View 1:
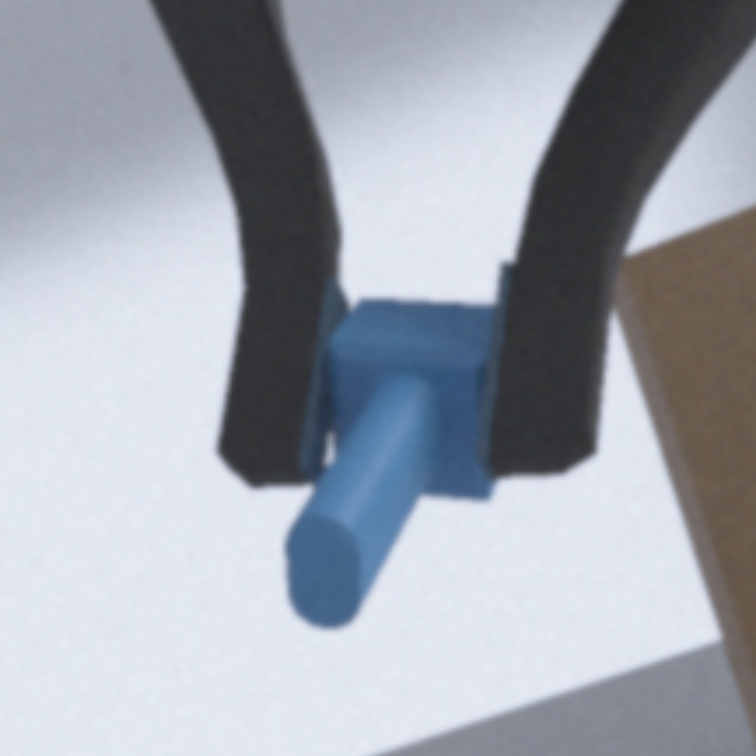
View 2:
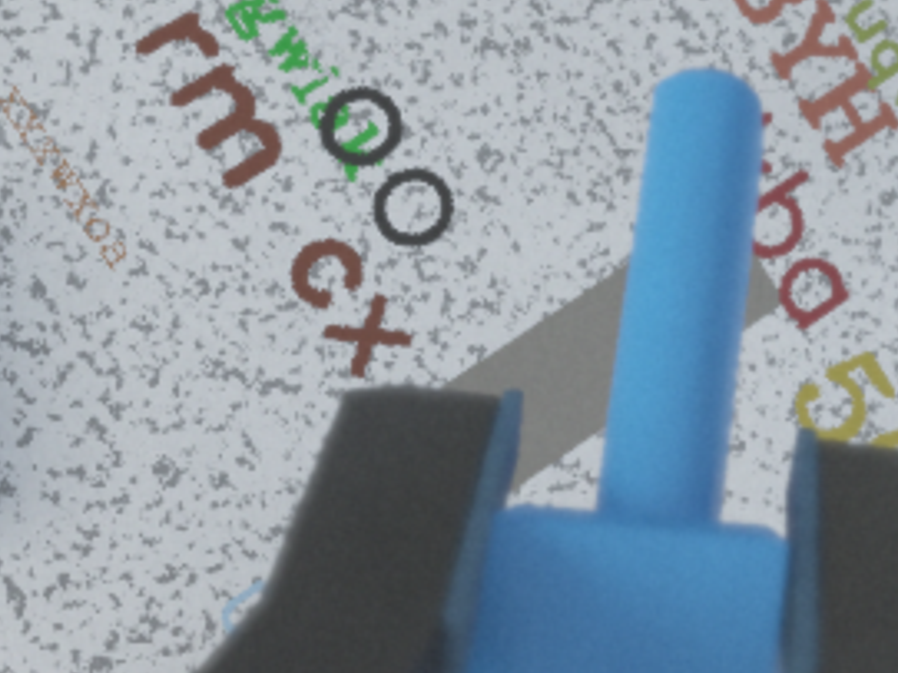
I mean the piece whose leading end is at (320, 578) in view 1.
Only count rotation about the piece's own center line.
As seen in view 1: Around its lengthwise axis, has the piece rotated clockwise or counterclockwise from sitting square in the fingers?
Clockwise
